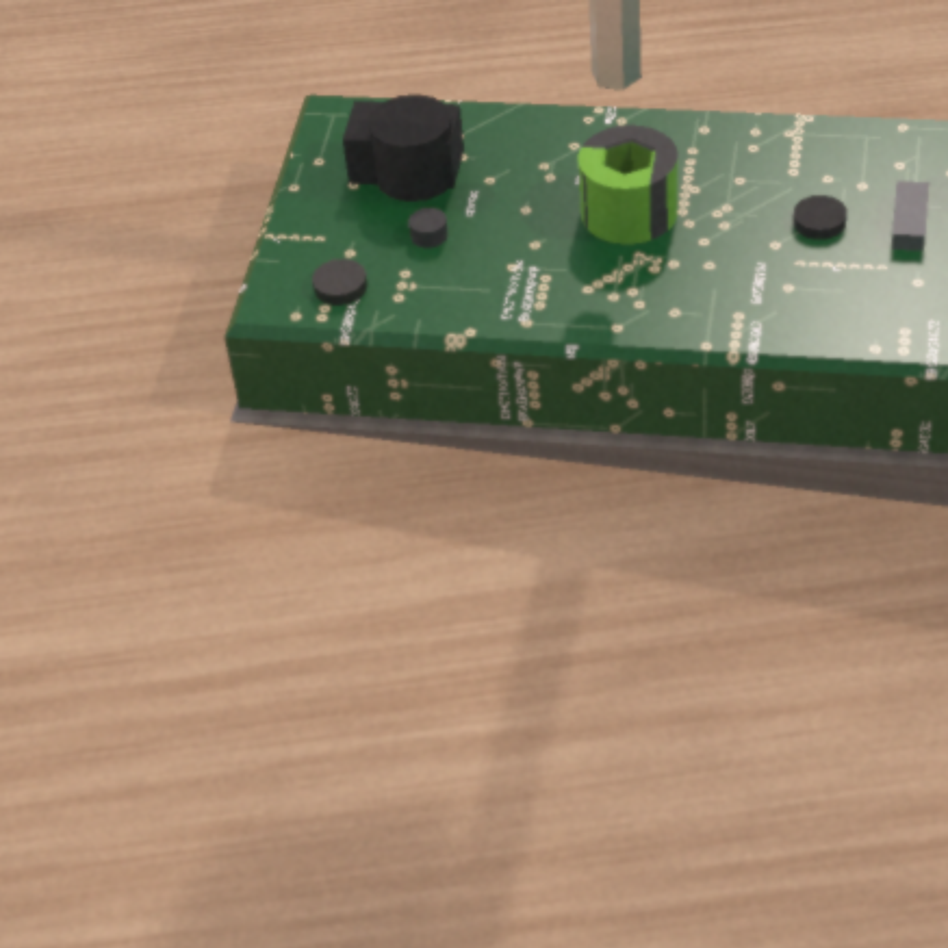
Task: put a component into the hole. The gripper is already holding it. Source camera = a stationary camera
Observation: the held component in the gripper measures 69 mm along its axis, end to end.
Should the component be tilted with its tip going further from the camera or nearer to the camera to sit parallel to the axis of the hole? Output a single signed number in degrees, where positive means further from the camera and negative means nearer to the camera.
0
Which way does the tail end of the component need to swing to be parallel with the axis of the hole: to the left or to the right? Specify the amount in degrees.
0°
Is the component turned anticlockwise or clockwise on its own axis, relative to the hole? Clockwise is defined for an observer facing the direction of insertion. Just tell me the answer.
anticlockwise
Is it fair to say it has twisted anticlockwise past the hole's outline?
Yes
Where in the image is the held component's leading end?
[616, 77]
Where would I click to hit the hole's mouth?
[628, 156]
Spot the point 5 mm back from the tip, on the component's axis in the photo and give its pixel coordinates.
[615, 28]
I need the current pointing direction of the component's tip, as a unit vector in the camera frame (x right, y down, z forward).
[0.08, 0.64, 0.77]
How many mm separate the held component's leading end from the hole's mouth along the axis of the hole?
8 mm
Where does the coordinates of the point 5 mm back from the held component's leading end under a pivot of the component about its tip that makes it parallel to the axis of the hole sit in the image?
[615, 28]
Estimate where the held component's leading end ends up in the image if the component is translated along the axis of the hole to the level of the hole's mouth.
[619, 155]
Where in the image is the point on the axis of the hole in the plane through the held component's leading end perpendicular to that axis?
[625, 77]
